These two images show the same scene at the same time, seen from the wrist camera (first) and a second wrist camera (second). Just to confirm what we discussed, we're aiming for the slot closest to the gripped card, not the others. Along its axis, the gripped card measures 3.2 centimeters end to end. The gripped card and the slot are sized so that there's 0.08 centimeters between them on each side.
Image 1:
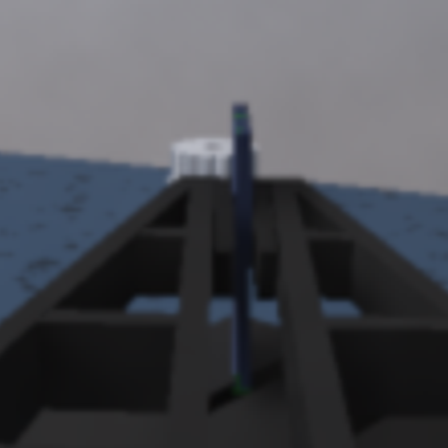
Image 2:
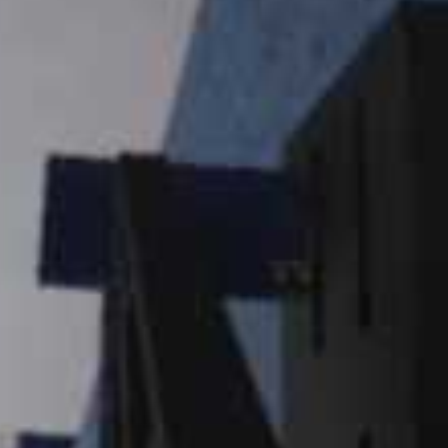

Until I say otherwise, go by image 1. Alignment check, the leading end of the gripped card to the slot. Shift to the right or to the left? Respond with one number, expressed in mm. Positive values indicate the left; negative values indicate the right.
-1.7
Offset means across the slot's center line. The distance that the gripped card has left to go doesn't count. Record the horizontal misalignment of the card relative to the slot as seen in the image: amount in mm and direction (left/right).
1.7 mm left
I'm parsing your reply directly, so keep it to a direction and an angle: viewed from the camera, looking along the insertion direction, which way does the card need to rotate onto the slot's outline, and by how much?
clockwise 37.8°
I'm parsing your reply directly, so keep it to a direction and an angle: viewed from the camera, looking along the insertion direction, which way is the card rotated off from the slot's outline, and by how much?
counterclockwise 37.8°
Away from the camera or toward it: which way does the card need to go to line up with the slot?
toward
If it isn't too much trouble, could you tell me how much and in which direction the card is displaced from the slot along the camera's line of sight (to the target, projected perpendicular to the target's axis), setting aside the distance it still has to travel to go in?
4.8 mm away from the camera
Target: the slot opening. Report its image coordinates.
(253, 381)
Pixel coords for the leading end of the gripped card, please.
(240, 361)
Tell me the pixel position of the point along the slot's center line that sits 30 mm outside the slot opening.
(260, 151)
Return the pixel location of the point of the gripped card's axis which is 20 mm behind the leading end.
(241, 211)
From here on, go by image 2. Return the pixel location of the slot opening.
(318, 248)
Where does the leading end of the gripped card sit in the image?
(302, 233)
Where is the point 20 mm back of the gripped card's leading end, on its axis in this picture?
(140, 223)
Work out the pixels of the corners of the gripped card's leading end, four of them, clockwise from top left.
(292, 170), (316, 290), (312, 303), (289, 182)
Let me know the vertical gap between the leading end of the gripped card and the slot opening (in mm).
0.8
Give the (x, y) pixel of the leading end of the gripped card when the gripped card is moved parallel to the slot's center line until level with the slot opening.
(308, 233)
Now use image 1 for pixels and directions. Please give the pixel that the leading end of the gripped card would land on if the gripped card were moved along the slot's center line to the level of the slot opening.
(240, 366)
